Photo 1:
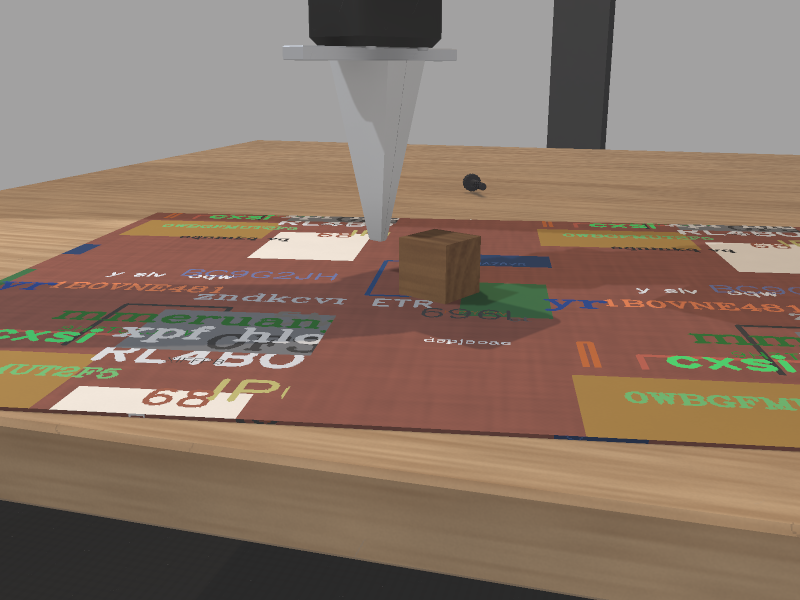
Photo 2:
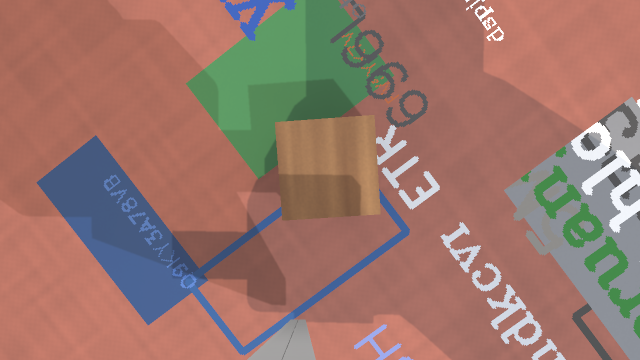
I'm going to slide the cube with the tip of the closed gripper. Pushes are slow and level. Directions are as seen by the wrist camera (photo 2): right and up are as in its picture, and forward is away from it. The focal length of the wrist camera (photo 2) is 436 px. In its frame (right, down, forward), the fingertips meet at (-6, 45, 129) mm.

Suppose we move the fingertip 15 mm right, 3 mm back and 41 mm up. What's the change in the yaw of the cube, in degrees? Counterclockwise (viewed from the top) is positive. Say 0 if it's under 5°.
14
